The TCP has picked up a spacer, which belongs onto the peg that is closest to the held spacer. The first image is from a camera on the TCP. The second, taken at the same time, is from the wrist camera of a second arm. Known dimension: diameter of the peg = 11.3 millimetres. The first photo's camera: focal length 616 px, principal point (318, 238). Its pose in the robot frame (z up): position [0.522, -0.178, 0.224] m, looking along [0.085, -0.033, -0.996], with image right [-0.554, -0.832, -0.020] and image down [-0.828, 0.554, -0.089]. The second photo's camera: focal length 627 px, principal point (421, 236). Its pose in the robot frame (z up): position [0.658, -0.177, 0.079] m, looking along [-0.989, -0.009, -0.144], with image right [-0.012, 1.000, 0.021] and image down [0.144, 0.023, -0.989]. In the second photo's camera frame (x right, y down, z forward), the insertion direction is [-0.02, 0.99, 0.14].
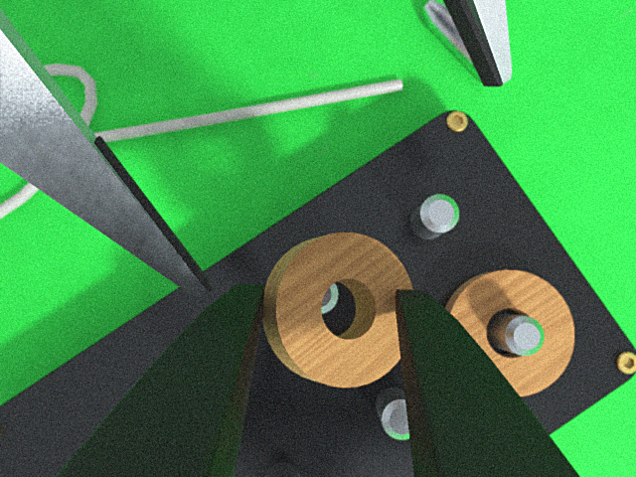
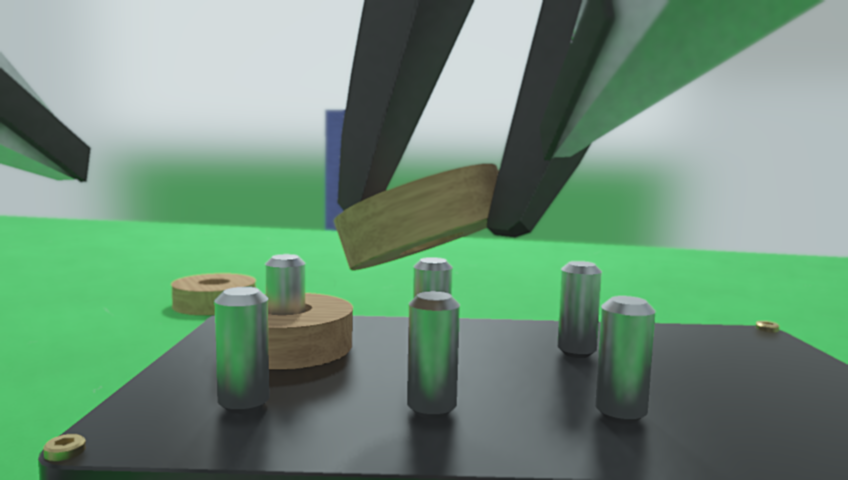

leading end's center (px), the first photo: (330, 308)
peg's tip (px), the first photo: (318, 294)
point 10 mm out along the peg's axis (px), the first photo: (317, 294)
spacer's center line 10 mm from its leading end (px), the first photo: (346, 308)
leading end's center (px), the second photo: (432, 243)
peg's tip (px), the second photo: (434, 295)
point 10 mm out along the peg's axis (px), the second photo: (435, 250)
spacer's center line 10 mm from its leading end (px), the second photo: (417, 201)
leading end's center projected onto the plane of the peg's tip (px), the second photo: (431, 290)
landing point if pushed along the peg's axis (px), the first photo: (330, 307)

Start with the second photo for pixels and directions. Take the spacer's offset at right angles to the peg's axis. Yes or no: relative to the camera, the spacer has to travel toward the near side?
Yes

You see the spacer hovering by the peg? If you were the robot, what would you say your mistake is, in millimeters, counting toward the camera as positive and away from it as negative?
-5.0 mm

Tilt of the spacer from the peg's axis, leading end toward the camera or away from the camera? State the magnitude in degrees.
toward, 13°

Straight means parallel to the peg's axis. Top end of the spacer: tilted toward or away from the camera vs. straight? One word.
away

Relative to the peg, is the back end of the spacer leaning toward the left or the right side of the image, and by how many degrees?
Toward the left side, 20 degrees

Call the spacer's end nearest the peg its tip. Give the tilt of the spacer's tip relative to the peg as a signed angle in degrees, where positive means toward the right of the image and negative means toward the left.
+20°

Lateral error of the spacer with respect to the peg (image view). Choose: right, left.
Left

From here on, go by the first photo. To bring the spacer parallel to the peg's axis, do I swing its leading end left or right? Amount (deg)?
right, 24°
